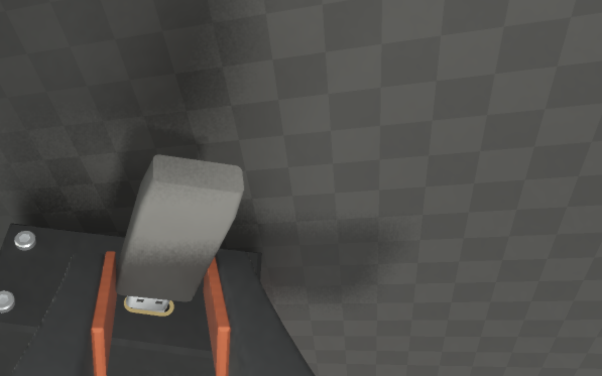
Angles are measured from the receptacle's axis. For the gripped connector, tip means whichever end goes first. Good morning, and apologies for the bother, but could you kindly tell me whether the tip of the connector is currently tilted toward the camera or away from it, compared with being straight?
Away

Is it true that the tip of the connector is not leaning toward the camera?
Yes

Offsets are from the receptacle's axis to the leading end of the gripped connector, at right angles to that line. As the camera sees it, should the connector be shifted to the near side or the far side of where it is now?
the far side

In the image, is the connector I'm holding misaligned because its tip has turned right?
No

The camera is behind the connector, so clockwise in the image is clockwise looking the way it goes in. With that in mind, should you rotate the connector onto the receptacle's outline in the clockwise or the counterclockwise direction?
Rotate it in the clockwise direction.

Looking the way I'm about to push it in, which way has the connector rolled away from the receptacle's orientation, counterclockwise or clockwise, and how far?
Counterclockwise, 9°.

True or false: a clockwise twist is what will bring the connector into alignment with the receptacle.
True
